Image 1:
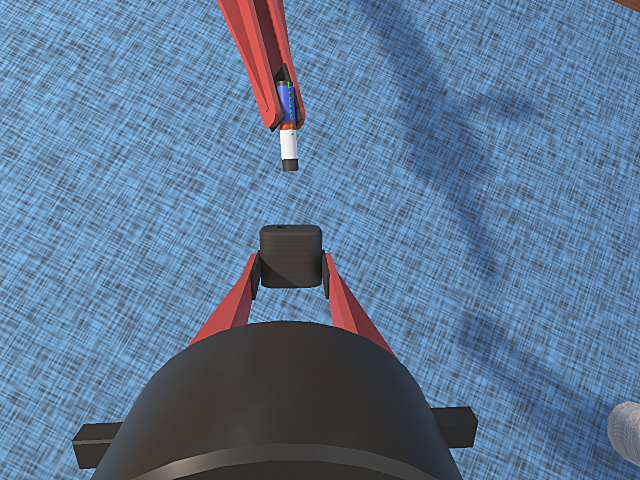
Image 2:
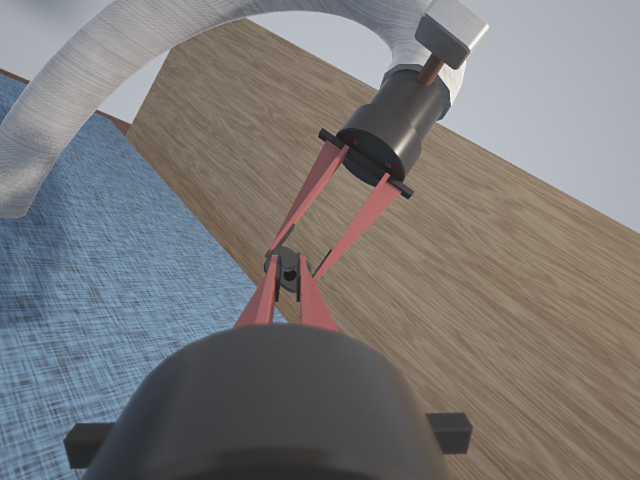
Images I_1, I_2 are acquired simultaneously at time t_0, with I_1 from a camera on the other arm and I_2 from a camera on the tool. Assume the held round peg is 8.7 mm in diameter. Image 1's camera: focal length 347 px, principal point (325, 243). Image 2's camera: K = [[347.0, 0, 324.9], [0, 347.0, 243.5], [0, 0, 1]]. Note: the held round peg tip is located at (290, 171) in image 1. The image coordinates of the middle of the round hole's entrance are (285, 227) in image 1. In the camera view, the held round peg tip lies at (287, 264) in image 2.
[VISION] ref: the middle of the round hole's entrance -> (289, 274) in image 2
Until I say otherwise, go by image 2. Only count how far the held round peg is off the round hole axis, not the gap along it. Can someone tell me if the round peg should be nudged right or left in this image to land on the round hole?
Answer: It should be nudged right.
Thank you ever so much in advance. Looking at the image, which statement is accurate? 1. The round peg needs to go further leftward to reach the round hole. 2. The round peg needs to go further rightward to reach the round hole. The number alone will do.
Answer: 2
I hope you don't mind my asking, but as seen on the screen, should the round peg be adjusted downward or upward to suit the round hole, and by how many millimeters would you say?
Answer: Downward, 3.8 mm
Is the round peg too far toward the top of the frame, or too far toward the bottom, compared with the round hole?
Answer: Too far toward the top
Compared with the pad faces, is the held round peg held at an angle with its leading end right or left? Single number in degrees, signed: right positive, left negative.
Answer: -3
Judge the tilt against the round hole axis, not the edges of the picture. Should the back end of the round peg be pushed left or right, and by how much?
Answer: Left, 2°
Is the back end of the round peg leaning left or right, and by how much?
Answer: Right, 2°
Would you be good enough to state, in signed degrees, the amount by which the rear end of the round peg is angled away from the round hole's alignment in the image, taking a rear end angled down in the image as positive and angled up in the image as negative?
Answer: +4°
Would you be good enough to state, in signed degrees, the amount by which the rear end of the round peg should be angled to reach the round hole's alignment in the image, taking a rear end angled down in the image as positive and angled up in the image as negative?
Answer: -4°
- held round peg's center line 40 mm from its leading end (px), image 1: (285, 92)
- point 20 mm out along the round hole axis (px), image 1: (284, 191)
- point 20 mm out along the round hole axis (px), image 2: (290, 272)
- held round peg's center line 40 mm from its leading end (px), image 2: (289, 261)
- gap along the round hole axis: 31.5 mm
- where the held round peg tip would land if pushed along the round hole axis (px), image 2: (287, 269)
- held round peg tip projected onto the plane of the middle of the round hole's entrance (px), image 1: (291, 227)
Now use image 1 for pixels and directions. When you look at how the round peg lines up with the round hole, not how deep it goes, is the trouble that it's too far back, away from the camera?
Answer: No
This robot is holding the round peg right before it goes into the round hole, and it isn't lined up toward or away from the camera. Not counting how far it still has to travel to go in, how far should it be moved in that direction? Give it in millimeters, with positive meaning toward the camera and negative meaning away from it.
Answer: -2.2 mm
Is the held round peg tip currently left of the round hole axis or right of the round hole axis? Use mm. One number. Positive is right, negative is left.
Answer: 3.5
